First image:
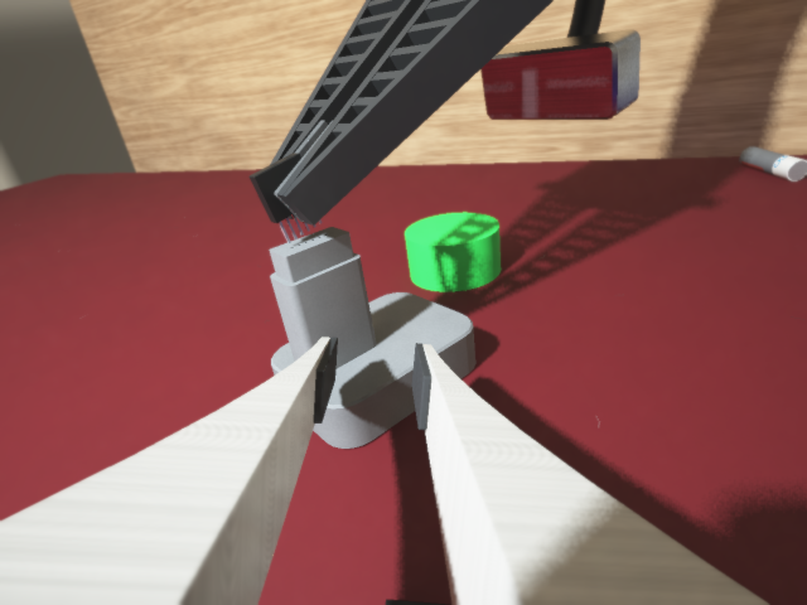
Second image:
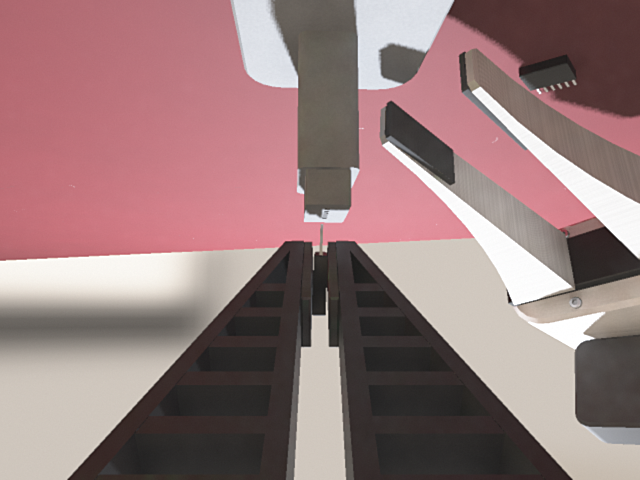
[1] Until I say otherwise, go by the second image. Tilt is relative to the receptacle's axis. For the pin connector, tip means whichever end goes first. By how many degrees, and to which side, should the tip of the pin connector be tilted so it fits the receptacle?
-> 2.1° to the left
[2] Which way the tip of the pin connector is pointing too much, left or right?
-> It points too much to the right.
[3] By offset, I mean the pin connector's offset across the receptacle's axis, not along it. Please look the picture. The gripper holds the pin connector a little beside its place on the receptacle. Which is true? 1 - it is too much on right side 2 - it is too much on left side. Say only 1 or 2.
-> 2
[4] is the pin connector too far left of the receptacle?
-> yes
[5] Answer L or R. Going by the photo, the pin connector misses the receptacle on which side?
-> L
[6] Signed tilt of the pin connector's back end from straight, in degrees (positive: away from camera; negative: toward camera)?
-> +10.6°
